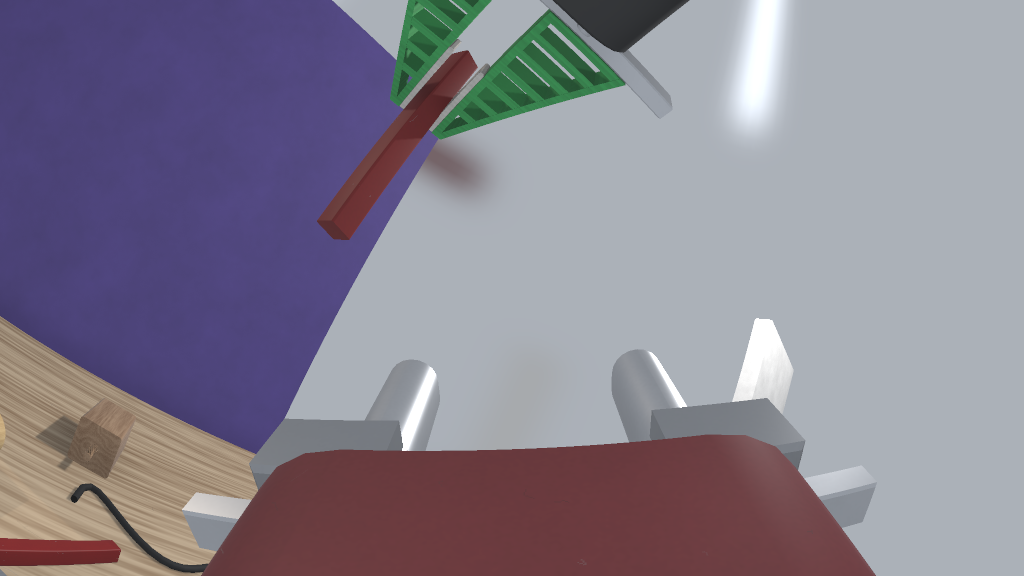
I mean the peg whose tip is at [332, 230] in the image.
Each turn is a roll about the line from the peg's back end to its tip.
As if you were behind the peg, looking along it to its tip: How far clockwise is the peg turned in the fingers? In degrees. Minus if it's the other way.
-26.7
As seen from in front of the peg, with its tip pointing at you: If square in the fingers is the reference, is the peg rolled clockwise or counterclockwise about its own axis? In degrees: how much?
26.7° clockwise
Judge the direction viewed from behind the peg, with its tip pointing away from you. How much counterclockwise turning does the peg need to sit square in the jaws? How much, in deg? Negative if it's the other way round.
-26.7
